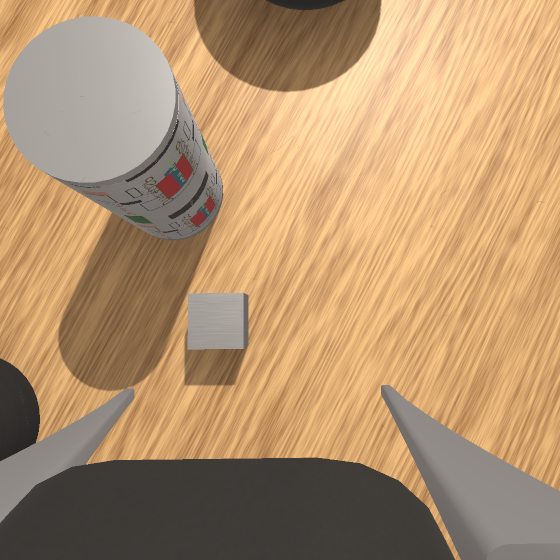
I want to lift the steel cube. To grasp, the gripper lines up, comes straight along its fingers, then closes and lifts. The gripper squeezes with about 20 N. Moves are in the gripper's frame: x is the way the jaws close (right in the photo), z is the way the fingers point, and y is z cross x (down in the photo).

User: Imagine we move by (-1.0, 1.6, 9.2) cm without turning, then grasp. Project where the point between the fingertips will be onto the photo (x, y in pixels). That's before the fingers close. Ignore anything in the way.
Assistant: (250, 345)

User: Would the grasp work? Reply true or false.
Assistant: false

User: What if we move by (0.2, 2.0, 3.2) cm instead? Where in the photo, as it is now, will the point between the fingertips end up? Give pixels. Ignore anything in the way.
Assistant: (267, 401)

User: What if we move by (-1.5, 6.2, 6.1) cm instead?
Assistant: (238, 451)

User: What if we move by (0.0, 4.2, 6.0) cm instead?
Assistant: (266, 415)

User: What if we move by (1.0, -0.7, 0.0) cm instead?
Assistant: (284, 371)

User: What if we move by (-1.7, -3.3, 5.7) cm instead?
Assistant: (227, 273)

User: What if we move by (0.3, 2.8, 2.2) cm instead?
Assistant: (270, 431)

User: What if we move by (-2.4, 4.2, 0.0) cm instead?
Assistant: (194, 499)

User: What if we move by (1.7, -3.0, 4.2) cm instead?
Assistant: (300, 283)
